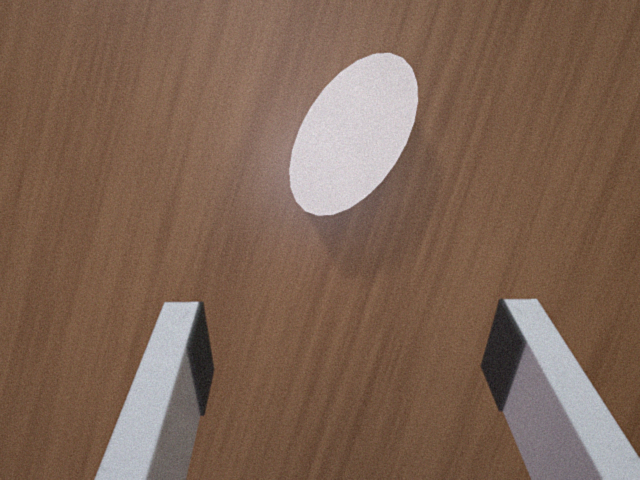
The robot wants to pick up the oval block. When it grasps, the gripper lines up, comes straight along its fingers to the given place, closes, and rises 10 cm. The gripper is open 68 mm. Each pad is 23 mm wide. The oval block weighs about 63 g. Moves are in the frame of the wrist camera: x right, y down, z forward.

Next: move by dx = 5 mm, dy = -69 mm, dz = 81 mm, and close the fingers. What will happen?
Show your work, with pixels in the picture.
Open fingertips: (268, 130) and (430, 130)
Their height above the table: 19 mm
Way in: clear.
The fingers overlap it by 21 mm from their tips.
Width at the pads: 49 mm
Once gripped, the pads press on it head-on.
Weight: about 63 g
Center of mass: (349, 139)
The pads can hold that.
Answer: It's held firmly, and lifts cleanly.
